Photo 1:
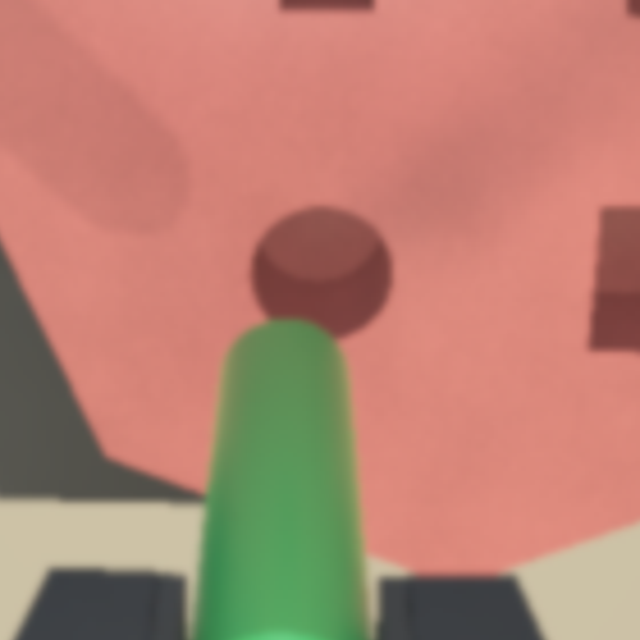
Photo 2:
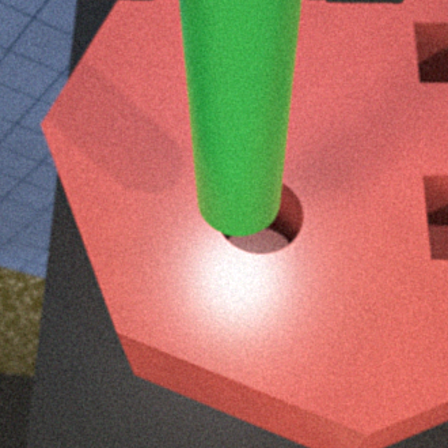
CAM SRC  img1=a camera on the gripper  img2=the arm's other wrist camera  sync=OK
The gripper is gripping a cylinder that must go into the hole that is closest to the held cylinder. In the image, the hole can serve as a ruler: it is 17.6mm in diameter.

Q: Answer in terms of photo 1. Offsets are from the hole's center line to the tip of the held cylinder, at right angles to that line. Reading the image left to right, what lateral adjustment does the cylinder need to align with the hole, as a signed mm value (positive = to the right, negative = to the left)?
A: +4.5 mm
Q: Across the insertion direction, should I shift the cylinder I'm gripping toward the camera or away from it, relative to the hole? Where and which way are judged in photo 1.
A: I should shift it toward the camera.
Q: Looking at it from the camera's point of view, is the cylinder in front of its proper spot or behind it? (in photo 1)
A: behind
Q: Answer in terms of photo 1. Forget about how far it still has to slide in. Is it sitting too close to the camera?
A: No
